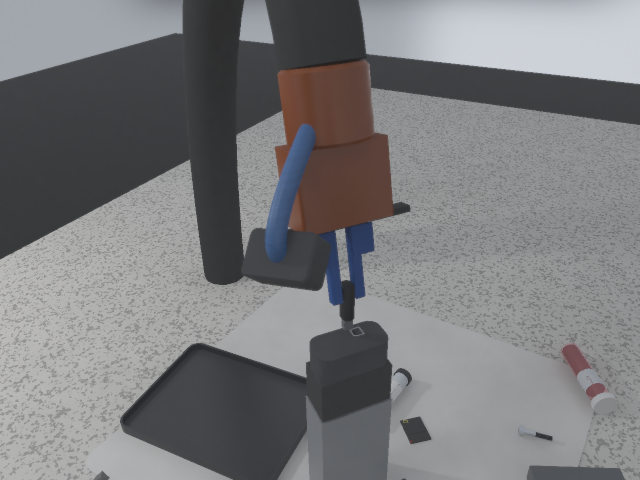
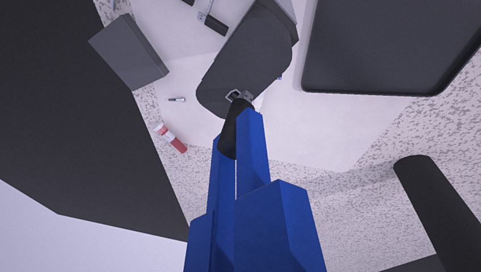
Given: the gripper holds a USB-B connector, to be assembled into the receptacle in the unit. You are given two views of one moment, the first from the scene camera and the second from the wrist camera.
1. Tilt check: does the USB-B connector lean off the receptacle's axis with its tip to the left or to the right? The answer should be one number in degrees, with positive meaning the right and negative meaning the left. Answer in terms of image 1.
0.0
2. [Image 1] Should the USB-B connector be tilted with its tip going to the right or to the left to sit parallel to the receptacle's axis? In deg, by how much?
0.0 degrees
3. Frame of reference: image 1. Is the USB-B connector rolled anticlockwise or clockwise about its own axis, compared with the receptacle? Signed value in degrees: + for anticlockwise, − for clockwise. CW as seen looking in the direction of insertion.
1.0
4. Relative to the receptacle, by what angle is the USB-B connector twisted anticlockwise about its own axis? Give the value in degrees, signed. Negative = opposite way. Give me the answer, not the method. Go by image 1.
1.0
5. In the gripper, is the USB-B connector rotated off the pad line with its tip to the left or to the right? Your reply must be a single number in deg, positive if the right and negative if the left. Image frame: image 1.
0.0
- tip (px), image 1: [346, 327]
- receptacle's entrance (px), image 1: [356, 331]
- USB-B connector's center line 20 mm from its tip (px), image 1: [346, 309]
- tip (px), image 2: [246, 96]
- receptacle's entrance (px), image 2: [235, 97]
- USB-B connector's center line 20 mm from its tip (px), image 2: [240, 116]
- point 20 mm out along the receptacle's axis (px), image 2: [229, 115]
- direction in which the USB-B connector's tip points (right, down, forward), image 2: [0.18, -0.69, 0.70]
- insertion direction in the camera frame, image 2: [0.18, -0.69, 0.70]
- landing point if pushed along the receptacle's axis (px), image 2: [247, 92]
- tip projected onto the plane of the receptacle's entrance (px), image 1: [346, 332]
